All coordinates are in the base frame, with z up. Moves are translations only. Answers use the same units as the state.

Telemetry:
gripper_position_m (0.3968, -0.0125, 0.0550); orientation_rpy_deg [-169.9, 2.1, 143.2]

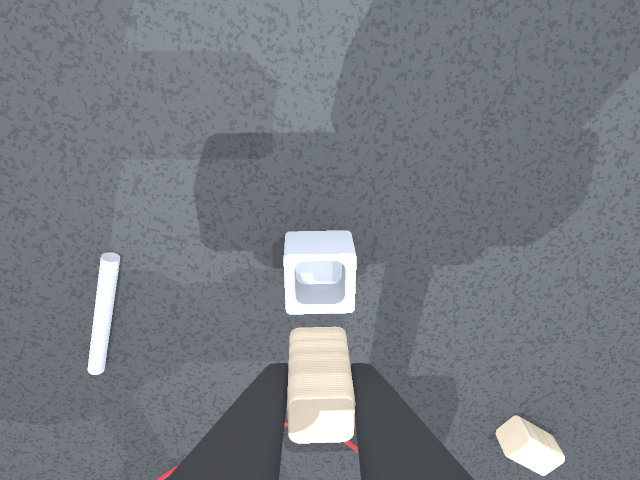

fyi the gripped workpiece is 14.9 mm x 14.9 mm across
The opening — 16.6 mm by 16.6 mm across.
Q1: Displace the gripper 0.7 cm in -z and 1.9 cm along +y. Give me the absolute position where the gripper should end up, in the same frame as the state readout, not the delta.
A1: (0.3968, 0.0065, 0.0480)

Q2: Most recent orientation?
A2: [-169.9, 2.1, 143.2]

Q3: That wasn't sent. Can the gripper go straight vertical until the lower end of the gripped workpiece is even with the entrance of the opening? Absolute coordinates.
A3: (0.3968, -0.0125, 0.0250)
